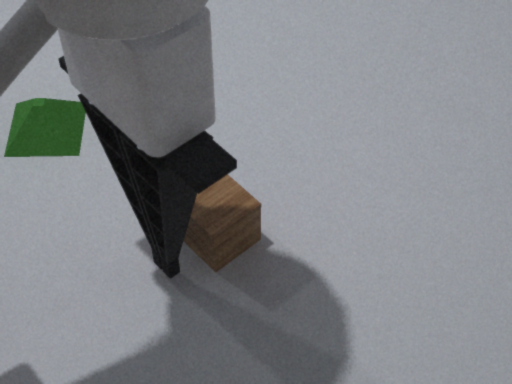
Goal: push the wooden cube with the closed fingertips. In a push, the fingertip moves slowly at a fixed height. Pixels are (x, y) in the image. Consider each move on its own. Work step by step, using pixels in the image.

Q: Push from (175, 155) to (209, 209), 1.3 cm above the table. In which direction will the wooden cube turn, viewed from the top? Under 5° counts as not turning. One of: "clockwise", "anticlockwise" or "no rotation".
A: Center of mass: (218, 220)
The line of the push goes through the center of mass.
That leaves almost no lever to turn it.
Answer: no rotation

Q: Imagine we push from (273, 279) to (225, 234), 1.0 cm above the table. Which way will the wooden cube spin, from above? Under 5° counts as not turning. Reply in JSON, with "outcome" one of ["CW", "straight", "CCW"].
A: Center of mass: (218, 220)
The line of the push goes through the center of mass.
That leaves almost no lever to turn it.
Answer: {"outcome": "straight"}

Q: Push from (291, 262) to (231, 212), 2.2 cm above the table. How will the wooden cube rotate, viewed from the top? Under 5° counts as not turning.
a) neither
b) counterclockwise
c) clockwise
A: Center of mass: (218, 220)
Looking along the push, its line passes 0.6 cm right of the center of mass.
Pushing on the right turns it counterclockwise.
Answer: b

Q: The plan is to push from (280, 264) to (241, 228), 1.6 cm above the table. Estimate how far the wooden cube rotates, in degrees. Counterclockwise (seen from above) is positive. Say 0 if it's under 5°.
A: Center of mass: (218, 220)
Looking along the push, its line passes 0.6 cm right of the center of mass.
Pushing on the right turns it counterclockwise.
Answer: 6

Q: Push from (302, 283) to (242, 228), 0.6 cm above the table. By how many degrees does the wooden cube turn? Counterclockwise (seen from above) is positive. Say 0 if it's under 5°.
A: Center of mass: (218, 220)
Looking along the push, its line passes 1.1 cm right of the center of mass.
Pushing on the right turns it counterclockwise.
Answer: 26

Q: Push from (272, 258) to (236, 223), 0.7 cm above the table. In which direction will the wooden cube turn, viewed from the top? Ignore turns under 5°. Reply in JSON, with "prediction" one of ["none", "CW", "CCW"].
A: Center of mass: (218, 220)
Looking along the push, its line passes 1.0 cm right of the center of mass.
Pushing on the right turns it counterclockwise.
Answer: {"prediction": "CCW"}
